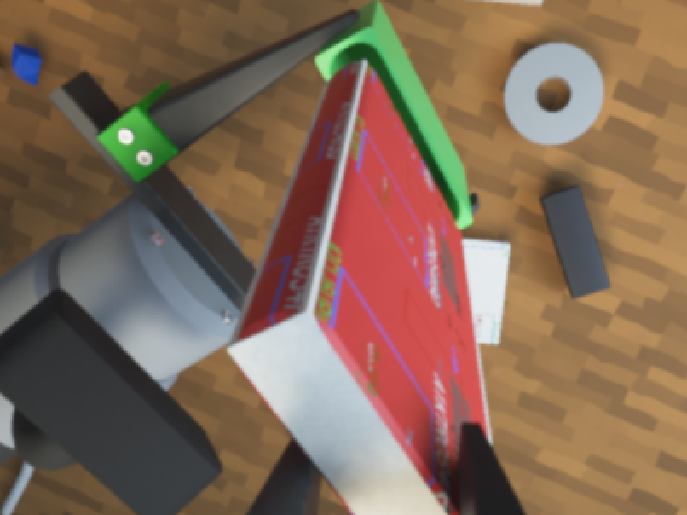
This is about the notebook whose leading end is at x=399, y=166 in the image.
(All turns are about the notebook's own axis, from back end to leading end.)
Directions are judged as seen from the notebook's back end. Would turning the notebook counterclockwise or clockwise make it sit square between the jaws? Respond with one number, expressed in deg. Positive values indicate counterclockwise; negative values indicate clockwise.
-29.8

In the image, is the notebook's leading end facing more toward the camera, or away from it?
Away

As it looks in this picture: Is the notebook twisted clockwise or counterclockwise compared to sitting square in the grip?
Counterclockwise
